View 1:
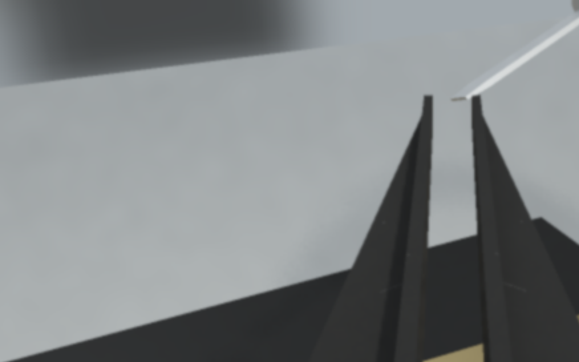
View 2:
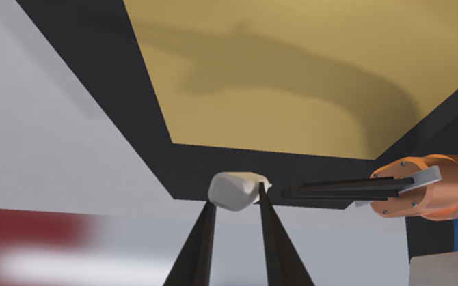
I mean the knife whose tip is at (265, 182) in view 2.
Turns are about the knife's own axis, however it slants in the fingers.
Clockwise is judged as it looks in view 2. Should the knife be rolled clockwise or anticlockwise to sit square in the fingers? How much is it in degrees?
Anticlockwise, 17°

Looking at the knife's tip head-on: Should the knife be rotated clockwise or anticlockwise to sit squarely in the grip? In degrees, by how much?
Clockwise, 17°

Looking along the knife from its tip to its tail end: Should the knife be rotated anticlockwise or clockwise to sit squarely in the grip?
Clockwise

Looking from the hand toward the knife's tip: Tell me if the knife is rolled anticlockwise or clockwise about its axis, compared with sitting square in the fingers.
Clockwise
